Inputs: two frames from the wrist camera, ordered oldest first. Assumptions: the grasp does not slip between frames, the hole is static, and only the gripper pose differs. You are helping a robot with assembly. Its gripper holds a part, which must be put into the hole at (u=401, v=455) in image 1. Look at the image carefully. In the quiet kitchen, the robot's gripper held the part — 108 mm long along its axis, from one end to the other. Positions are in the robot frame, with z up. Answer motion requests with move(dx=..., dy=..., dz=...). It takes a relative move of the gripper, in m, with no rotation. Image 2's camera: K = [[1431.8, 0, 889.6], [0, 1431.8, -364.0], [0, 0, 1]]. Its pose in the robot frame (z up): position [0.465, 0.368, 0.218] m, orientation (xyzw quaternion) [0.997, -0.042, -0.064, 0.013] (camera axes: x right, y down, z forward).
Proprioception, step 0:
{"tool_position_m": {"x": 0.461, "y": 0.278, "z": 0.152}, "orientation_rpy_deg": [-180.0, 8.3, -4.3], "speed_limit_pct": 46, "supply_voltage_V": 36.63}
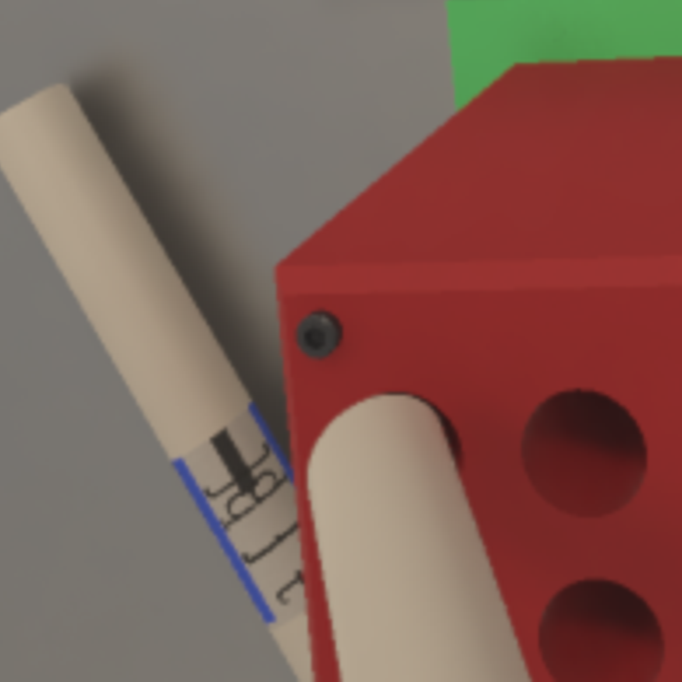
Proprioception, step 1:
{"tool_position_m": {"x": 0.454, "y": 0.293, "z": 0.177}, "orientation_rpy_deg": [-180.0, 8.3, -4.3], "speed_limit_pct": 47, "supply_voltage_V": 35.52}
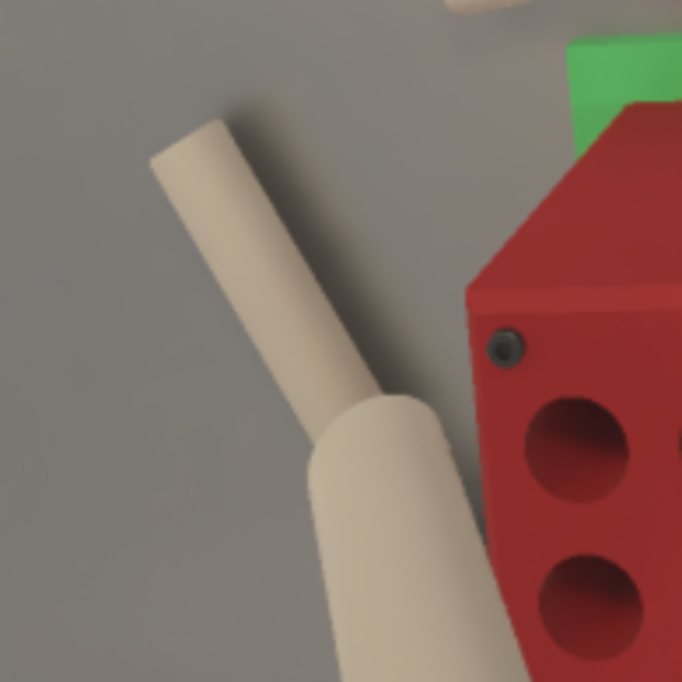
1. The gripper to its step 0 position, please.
move(dx=0.007, dy=-0.015, dz=-0.025)
